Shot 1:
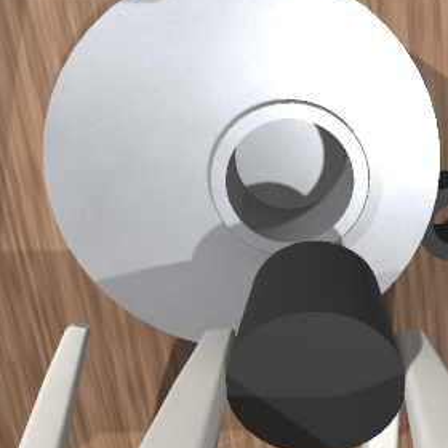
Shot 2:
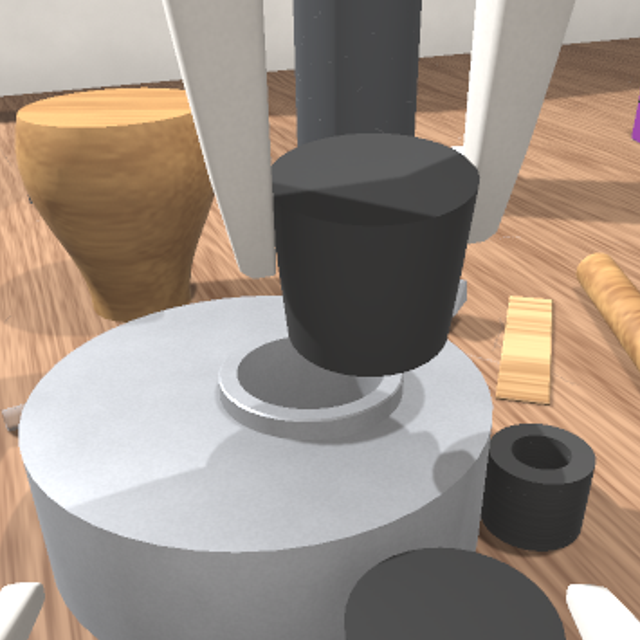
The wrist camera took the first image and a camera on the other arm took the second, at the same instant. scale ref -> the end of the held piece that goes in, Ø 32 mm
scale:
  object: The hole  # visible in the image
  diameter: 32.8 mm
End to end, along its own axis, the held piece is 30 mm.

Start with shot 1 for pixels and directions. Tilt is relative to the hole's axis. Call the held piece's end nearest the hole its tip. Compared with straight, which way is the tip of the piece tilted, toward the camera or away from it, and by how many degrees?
Toward the camera, 8°
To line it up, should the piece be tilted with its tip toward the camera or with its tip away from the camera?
Tilt it 8° with its tip away from the camera.
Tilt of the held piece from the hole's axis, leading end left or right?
Right
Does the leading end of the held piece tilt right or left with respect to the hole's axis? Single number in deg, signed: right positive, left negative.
+3
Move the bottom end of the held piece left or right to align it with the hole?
Left
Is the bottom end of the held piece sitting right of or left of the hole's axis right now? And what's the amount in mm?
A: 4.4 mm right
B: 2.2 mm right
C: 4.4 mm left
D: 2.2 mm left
A
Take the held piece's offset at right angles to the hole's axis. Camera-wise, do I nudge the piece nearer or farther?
nearer
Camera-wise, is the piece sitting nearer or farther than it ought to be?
farther
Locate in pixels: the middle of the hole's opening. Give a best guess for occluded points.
(290, 182)
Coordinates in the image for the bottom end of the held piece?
(315, 296)
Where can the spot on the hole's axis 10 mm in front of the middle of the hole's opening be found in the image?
(290, 192)
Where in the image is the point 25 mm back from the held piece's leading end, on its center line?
(315, 370)
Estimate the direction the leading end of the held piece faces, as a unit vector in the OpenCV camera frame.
[0.01, -0.39, 0.92]
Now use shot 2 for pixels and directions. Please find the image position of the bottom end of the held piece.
(367, 326)
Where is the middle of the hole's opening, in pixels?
(310, 369)
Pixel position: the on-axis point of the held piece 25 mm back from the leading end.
(371, 202)
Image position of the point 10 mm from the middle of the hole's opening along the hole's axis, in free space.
(309, 328)
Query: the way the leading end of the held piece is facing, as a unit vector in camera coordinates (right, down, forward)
[0.04, 0.76, 0.65]
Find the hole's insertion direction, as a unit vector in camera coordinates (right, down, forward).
[0.03, 0.85, 0.53]
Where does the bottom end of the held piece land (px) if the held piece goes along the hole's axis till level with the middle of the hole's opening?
(365, 418)
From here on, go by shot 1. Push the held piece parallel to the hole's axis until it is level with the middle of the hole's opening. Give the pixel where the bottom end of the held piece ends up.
(312, 263)
